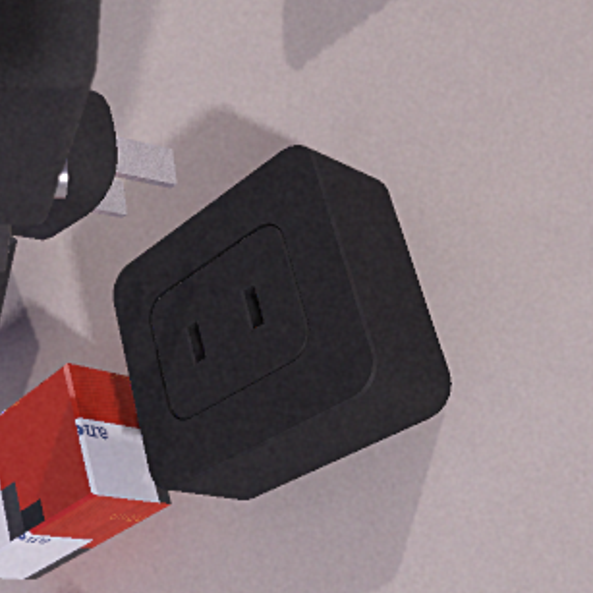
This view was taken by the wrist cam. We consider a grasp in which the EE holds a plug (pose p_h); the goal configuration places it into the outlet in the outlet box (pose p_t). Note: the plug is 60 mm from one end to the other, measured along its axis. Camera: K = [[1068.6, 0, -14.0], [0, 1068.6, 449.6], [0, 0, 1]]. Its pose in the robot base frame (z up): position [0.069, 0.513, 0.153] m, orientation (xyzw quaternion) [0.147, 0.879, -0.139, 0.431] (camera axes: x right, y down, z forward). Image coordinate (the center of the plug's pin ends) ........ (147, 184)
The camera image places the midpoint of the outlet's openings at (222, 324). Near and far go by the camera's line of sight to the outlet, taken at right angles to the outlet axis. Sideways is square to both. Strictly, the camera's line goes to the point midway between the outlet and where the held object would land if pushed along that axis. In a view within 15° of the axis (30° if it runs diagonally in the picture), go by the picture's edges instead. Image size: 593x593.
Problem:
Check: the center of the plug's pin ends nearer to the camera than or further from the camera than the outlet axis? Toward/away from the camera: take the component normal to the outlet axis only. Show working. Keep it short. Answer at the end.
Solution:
Tip at (147, 184), outlet at (222, 324)
Gap along the axis ≈ 10.1 mm
Pushed straight in, it lands at (189, 200)
Its miss has a component of 74.1 px further from the camera
Scale that way ≈ 4.19 px/mm
Offset = 74.1 / 4.19 = 17.7 mm
Answer: Further
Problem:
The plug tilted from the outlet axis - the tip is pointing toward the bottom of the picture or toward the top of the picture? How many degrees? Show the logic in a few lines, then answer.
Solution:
Tip at (147, 184)
10 mm back along its center line: (101, 175)
If it were straight, that would be at (104, 168)
The difference has a component of 7.1 px toward the bottom of the picture
At about 6.33 px/mm, that's 7.1 / 6.33 = 1.1 mm
Its rear end leans asin(1.1 / 10) = 6° that way, so its tip points toward the top of the picture
Answer: 6° up
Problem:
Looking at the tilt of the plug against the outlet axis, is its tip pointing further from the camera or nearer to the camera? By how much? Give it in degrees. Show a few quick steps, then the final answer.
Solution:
Tip at (147, 184)
10 mm back along its center line: (101, 175)
If it were straight, that would be at (104, 168)
The difference has a component of 1.0 px further from the camera
At about 3.81 px/mm, that's 1.0 / 3.81 = 0.3 mm
Its rear end leans asin(0.3 / 10) = 2° that way, so its tip points nearer to the camera
Answer: 2° nearer
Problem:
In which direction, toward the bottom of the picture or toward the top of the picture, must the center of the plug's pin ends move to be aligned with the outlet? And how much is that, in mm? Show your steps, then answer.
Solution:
Tip at (147, 184), outlet at (222, 324)
Gap along the axis ≈ 10.1 mm
Pushed straight in, it lands at (189, 200)
Its miss has a component of 107.5 px toward the top of the picture
Scale that way ≈ 6.04 px/mm
Offset = 107.5 / 6.04 = 17.8 mm
Answer: 17.8 mm down
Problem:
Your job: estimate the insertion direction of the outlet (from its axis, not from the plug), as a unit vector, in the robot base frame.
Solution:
[0.00, 0.00, -1.00]
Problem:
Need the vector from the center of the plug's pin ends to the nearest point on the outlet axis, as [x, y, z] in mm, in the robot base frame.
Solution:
[-0.5, 25.1, 0.0]
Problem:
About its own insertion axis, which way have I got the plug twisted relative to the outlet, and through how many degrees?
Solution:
Clockwise, through 11 degrees.
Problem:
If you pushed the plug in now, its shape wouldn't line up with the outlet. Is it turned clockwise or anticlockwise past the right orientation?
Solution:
It's turned clockwise past it.
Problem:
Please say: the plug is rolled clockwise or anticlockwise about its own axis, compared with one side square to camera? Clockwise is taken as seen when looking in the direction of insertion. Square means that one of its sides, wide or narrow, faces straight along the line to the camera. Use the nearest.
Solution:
Anticlockwise
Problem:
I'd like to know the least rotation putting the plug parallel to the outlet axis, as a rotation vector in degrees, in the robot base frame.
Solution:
[4, -6, 0]
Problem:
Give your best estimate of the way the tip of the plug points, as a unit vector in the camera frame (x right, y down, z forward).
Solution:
[0.84, 0.02, 0.54]
